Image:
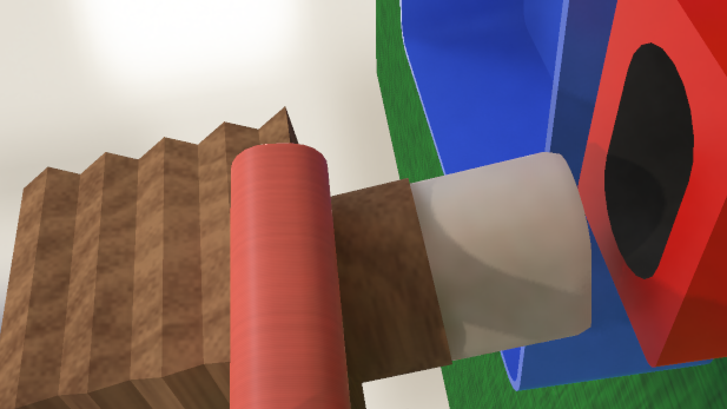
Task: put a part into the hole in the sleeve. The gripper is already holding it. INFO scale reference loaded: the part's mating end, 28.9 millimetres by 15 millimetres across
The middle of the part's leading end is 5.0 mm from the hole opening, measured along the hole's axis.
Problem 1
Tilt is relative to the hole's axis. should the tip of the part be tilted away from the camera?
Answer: yes
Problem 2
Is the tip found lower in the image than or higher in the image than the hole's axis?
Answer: Lower
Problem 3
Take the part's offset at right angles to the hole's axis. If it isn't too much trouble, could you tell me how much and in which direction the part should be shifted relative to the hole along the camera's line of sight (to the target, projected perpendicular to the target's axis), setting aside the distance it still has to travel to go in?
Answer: 13.6 mm toward the camera
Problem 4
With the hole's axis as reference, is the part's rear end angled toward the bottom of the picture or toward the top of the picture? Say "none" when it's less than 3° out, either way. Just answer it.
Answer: Down
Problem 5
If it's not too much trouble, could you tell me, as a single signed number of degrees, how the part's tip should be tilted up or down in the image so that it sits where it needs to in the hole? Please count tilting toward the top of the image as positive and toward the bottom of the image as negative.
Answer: -4°
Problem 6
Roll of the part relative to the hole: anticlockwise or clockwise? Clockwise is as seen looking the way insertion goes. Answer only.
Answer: Anticlockwise
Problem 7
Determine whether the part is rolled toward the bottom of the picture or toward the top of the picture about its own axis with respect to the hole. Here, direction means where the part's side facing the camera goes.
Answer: Up
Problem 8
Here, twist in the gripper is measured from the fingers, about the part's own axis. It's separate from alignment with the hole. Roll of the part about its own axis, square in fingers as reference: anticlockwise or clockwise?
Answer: Anticlockwise
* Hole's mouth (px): (643, 167)
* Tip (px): (573, 244)
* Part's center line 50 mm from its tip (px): (195, 327)
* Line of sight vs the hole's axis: 69°
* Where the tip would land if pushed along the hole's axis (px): (613, 238)
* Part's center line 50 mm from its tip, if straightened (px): (181, 301)
